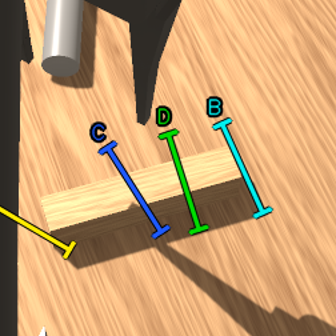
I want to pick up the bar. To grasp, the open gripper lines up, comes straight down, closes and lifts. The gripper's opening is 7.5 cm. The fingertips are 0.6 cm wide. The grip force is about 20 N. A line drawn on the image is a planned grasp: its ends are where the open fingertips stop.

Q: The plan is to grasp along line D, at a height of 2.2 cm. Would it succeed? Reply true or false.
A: true
